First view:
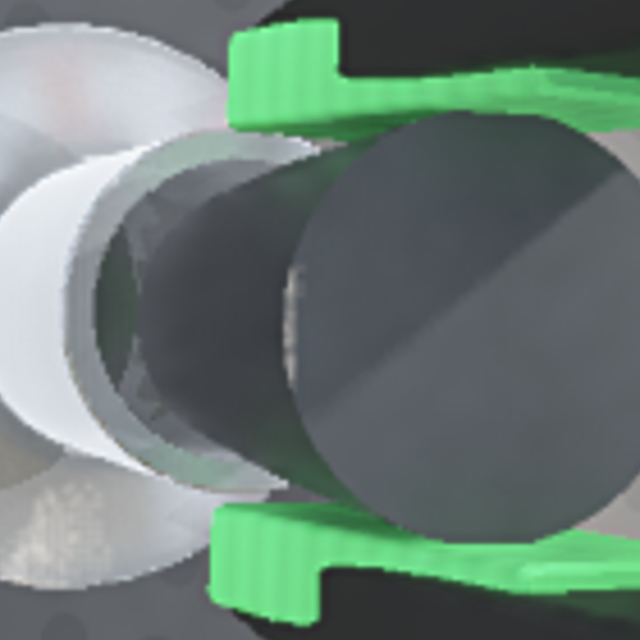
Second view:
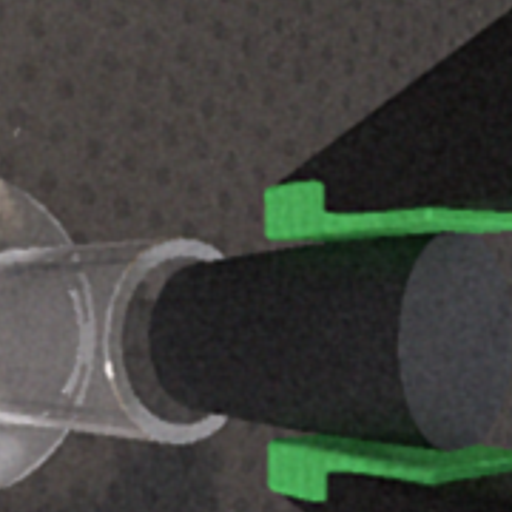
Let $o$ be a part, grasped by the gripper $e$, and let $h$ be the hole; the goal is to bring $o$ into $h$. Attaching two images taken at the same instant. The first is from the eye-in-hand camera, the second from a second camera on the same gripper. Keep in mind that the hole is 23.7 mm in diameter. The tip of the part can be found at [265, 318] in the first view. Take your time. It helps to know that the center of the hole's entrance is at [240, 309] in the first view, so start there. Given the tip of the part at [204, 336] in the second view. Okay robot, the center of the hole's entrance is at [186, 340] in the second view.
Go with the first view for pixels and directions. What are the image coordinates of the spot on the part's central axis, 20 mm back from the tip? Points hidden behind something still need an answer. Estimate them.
[361, 322]
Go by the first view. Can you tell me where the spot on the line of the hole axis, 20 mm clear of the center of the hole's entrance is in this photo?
[329, 312]
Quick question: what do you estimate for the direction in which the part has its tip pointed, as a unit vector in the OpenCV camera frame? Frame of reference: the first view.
[-0.23, 0.01, 0.97]
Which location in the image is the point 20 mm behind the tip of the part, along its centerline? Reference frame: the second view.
[319, 338]
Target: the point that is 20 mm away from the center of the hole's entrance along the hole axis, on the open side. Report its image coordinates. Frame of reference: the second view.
[296, 342]
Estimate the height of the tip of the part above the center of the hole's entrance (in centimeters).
0.4
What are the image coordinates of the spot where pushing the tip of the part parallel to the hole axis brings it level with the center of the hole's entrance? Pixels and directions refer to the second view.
[183, 336]
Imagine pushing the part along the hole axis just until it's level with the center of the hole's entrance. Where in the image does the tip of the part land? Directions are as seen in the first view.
[248, 318]
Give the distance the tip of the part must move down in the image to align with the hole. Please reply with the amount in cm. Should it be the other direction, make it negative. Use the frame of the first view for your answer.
-0.1
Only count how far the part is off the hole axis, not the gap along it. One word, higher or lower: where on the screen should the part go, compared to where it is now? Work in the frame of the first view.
higher
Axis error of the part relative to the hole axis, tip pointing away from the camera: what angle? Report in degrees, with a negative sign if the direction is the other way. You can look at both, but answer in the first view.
0.0
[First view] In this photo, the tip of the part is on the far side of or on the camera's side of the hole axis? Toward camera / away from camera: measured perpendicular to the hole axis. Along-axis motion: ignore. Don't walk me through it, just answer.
far side
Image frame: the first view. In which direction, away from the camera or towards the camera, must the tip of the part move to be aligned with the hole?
towards
